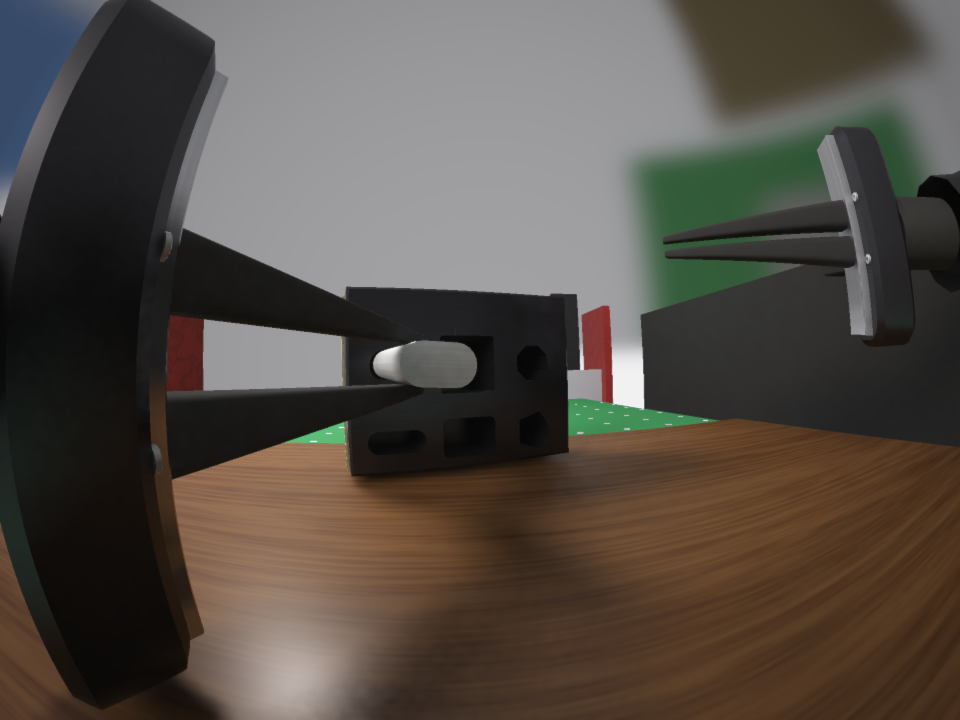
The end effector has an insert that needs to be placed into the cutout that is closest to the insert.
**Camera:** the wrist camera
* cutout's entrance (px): (394, 365)
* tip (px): (397, 364)
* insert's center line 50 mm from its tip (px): (415, 364)
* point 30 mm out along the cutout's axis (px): (403, 363)
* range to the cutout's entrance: 22.9 cm
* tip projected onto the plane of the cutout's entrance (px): (394, 365)

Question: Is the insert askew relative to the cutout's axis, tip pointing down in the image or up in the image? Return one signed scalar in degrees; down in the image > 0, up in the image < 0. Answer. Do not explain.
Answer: -2

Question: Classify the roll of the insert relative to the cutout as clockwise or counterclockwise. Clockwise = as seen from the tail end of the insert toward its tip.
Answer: clockwise

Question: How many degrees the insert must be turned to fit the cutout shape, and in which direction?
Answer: 3° counterclockwise

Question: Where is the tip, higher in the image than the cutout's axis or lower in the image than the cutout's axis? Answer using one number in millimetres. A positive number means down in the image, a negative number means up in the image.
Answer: 0
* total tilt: 2°
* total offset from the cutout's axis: 0 mm
